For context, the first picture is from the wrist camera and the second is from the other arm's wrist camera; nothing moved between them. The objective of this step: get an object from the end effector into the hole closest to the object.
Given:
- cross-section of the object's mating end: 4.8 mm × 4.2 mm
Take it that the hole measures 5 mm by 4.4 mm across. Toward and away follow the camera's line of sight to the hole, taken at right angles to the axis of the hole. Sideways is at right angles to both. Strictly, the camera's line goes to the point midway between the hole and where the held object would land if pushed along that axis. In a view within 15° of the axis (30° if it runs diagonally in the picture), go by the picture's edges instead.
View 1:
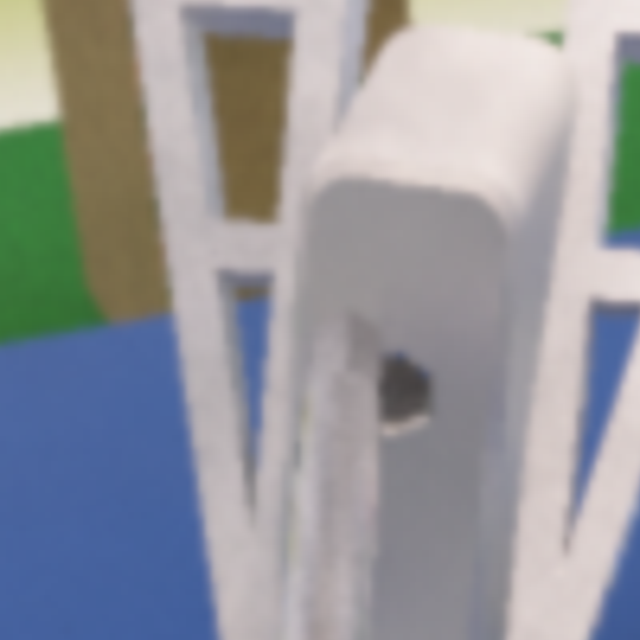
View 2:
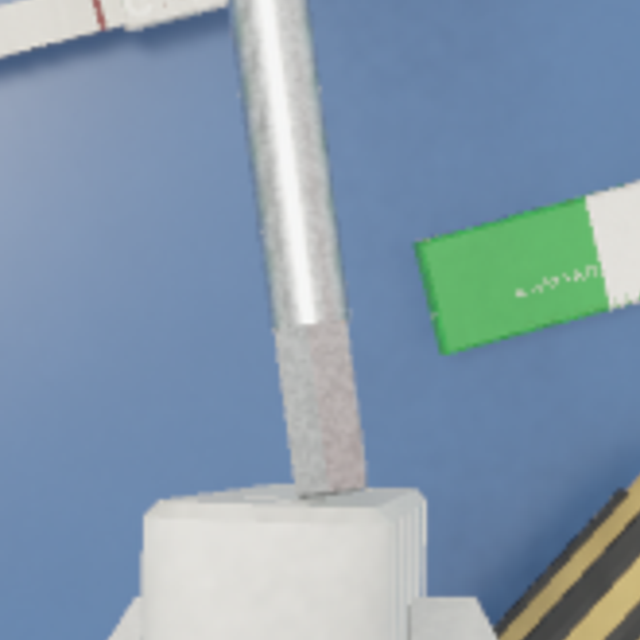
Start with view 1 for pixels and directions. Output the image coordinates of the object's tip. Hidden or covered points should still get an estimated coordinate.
(347, 344)

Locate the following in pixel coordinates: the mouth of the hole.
(392, 393)

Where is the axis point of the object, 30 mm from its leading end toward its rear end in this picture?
(330, 552)

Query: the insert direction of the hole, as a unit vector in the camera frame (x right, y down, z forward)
[0.20, -0.58, 0.79]

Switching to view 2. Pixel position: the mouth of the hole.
(287, 499)

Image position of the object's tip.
(333, 494)

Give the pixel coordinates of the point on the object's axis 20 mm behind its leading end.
(288, 153)

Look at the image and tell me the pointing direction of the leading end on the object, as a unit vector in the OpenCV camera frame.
[0.13, 0.99, 0.10]

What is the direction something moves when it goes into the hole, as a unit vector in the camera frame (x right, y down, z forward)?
[-0.03, 0.99, 0.10]

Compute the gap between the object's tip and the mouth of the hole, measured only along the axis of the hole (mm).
0 mm

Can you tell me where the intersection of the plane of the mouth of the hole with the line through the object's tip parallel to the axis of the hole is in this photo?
(333, 502)

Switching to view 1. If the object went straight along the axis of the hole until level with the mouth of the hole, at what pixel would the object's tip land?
(349, 341)

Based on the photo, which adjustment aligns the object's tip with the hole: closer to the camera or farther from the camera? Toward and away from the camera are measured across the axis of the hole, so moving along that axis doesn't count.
Farther

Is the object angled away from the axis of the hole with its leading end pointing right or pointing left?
Left

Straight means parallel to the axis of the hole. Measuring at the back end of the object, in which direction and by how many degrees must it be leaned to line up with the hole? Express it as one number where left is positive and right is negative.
+9°

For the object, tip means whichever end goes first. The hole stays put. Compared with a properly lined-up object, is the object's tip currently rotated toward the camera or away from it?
The tip is rotated 4° away from the camera.

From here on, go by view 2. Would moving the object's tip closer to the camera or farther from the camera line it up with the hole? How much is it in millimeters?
Farther, 3 mm

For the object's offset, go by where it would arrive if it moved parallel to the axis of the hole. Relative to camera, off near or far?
Near
